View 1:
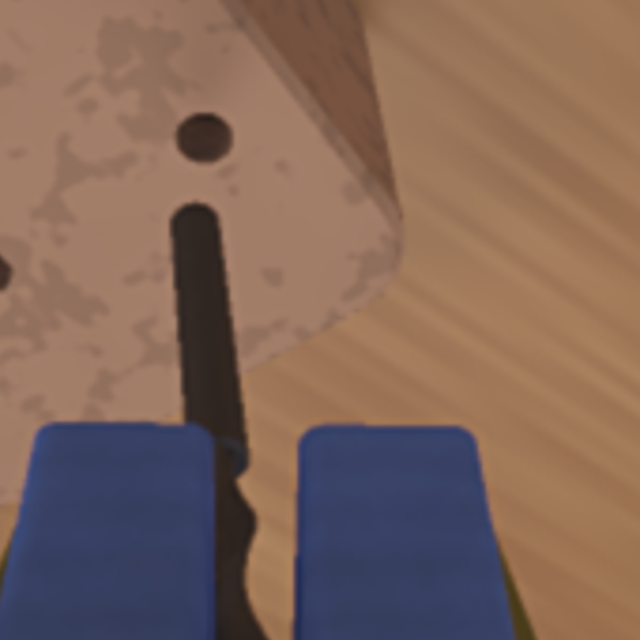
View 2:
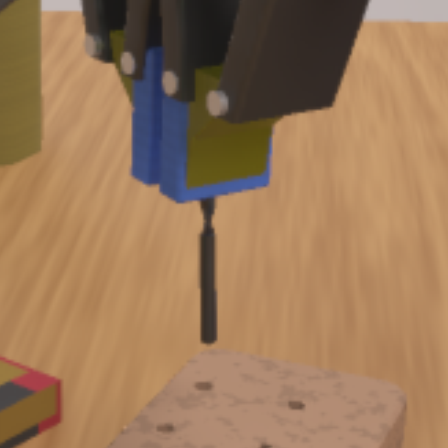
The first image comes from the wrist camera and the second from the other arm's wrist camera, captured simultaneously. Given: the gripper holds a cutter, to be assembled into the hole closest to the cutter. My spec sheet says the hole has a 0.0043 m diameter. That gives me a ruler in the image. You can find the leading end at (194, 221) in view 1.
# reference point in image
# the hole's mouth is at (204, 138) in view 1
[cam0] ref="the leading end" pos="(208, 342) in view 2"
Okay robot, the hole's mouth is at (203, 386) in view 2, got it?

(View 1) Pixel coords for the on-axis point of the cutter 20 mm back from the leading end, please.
(214, 416)

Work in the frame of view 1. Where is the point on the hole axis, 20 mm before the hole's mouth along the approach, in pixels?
(200, 298)

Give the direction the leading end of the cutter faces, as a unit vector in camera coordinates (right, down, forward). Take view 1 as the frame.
[-0.09, -0.52, 0.85]

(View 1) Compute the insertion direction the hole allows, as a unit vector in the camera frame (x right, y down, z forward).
[-0.02, -0.52, 0.86]

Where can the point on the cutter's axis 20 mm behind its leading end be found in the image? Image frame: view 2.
(207, 251)

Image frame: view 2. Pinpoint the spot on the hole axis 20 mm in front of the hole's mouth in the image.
(206, 299)

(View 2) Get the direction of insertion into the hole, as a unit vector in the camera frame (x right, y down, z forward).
[0.00, 0.93, 0.38]

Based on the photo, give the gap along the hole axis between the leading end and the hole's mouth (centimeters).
1.04

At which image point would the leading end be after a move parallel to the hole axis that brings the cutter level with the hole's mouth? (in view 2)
(206, 386)

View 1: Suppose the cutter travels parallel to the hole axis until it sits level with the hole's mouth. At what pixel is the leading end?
(197, 144)

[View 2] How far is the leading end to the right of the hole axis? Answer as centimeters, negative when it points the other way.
0.07

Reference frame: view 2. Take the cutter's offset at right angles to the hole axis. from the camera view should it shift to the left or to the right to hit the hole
to the left

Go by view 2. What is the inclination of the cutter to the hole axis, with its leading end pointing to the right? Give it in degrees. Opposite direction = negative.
2

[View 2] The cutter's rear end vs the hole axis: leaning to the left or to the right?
Left

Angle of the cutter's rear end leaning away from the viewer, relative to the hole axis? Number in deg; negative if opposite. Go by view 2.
3

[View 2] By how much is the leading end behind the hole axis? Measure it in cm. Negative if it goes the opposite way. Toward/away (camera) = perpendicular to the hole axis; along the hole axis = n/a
-0.02

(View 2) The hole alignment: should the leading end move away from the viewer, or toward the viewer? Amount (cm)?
0.02 cm away

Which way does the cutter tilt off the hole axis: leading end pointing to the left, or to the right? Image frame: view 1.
Left

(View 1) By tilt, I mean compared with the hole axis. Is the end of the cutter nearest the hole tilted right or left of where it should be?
left

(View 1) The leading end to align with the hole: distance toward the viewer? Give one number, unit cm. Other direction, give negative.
0.05
